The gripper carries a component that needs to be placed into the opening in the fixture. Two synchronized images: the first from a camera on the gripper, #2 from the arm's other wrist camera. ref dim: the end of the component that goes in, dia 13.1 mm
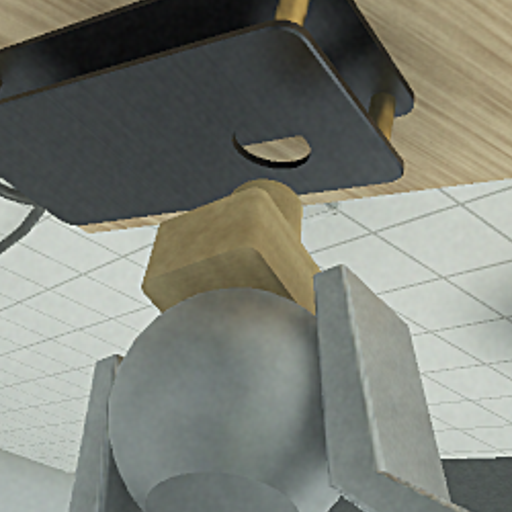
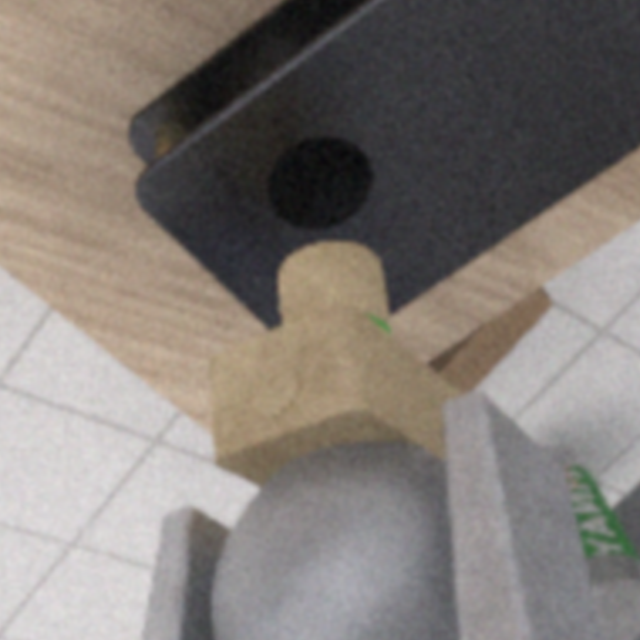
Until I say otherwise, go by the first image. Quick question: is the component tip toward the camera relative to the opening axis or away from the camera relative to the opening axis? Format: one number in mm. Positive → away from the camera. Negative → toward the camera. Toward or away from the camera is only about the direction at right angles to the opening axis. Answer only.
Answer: -3.8
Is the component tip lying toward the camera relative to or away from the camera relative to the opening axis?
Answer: Toward
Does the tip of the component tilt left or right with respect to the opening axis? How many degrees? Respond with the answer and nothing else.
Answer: Left, 4°
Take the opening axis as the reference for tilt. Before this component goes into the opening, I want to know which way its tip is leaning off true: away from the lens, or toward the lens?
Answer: Away from the lens
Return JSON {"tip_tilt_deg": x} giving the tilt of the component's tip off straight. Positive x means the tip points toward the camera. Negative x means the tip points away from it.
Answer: {"tip_tilt_deg": -21}
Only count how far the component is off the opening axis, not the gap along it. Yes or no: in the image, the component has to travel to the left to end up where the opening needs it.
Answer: Yes
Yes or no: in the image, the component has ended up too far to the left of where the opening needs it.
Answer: No
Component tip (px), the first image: (265, 207)
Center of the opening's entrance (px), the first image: (270, 146)
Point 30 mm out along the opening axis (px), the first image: (234, 292)
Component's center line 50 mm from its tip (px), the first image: (229, 466)
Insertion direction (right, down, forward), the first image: [0.22, -0.85, 0.48]
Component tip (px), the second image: (329, 270)
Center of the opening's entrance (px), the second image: (320, 184)
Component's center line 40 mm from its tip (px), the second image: (368, 578)
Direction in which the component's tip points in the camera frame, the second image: [-0.12, -0.85, 0.52]
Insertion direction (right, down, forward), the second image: [-0.23, -0.61, 0.76]
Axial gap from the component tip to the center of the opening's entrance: 14.9 mm
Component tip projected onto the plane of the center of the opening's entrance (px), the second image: (307, 208)
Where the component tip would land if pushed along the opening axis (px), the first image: (282, 137)
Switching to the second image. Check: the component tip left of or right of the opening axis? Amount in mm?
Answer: Left, 3.0 mm
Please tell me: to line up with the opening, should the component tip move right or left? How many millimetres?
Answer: Right, 3.0 mm
